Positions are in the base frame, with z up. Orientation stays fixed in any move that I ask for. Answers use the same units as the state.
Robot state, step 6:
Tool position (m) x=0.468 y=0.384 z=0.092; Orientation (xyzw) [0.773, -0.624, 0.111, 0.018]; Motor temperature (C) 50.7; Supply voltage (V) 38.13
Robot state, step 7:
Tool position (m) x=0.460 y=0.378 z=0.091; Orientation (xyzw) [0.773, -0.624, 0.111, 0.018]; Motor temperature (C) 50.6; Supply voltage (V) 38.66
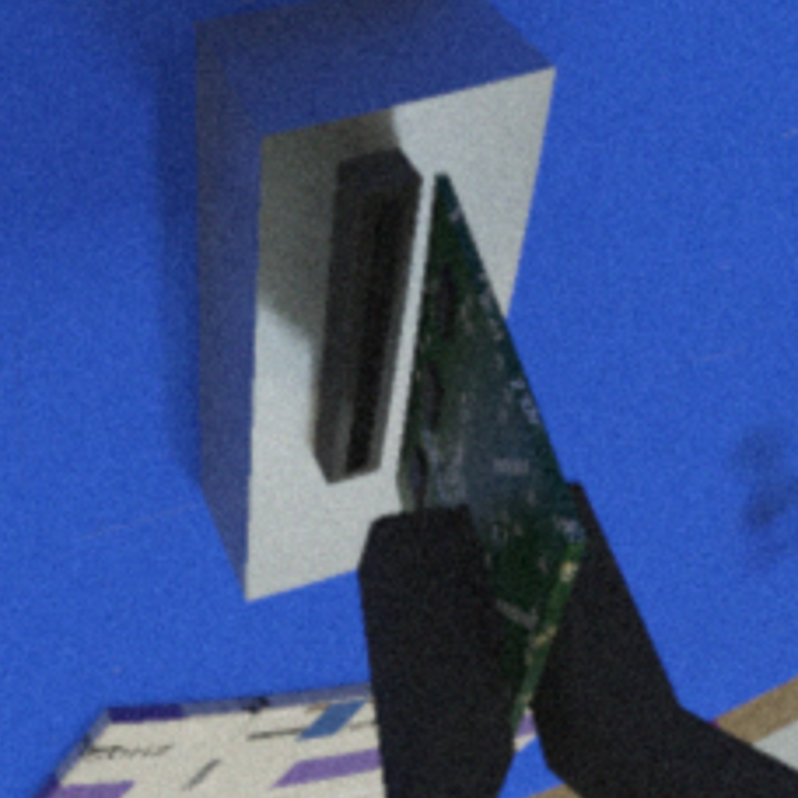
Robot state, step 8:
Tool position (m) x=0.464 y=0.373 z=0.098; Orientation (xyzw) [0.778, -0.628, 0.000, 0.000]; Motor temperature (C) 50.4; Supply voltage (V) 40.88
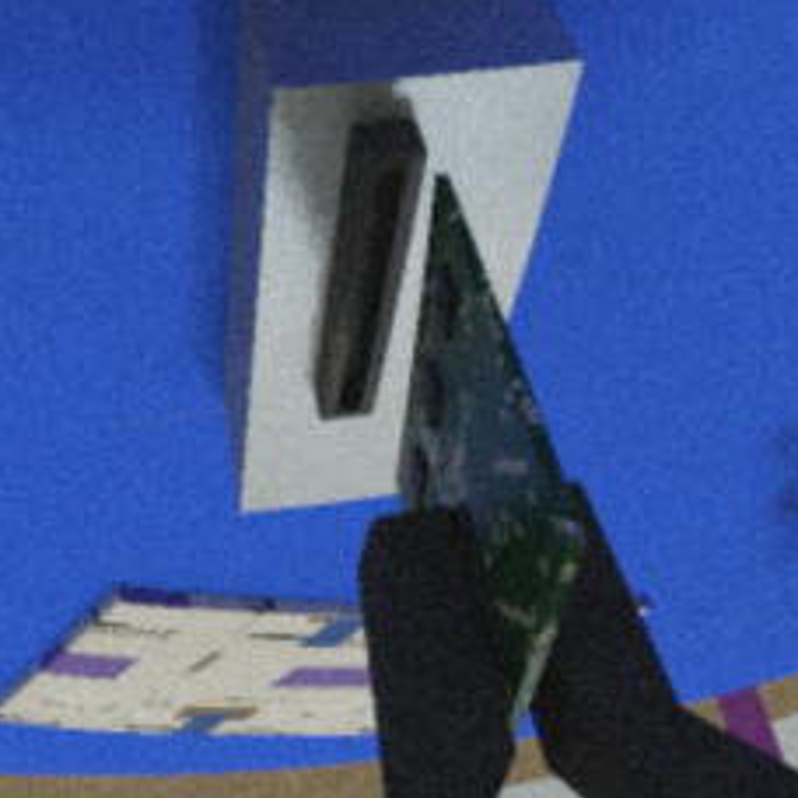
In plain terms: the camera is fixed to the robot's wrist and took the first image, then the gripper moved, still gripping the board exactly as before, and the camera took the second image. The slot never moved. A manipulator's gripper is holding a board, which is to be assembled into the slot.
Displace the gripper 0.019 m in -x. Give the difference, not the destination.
x=-0.019 y=0.000 z=0.000
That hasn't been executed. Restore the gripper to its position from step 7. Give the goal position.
x=0.460 y=0.378 z=0.091
